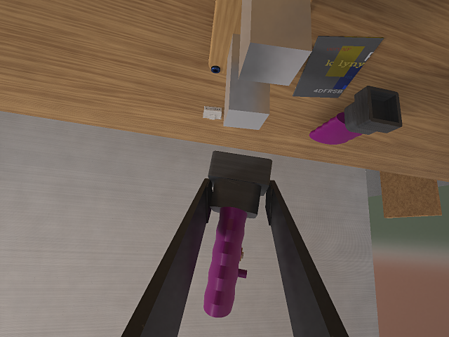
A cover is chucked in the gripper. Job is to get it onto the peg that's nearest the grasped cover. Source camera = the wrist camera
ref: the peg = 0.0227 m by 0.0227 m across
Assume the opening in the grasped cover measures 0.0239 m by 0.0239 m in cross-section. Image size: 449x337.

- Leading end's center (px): (241,163)
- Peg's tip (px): (244,120)
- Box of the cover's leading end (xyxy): [212, 149, 273, 174]
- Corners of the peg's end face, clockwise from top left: (228,109), (269,114), (258,129), (223,126)
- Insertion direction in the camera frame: [0.06, -0.97, 0.25]
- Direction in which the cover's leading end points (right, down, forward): [0.18, -0.95, 0.27]
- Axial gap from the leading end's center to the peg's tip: 26.7 mm
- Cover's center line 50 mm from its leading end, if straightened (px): (238,258)
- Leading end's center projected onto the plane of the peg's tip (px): (243,119)
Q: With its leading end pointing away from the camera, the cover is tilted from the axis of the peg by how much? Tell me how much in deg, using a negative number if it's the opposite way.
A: 2
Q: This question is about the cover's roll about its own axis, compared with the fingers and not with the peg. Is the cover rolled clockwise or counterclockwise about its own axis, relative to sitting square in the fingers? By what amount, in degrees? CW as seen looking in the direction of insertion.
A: 0°
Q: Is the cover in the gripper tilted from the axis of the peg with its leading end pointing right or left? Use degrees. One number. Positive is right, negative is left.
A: 7
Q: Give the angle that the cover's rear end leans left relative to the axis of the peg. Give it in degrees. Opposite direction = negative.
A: 7
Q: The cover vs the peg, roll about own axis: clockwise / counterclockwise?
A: Counterclockwise
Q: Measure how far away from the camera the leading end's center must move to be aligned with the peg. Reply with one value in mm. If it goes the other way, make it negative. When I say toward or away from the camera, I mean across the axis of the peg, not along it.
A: 1.8
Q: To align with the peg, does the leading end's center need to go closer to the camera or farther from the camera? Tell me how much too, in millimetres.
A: Farther, 1.8 mm
